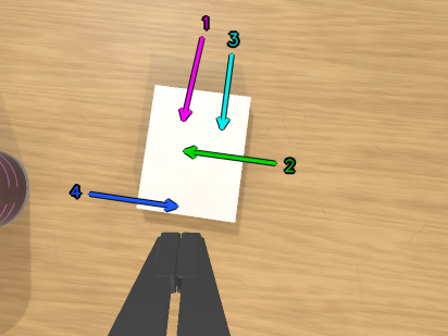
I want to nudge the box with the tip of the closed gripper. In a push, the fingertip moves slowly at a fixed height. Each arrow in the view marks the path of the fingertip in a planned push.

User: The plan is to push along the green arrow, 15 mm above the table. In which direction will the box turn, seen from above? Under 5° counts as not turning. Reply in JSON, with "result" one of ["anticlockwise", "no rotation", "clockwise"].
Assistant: {"result": "no rotation"}
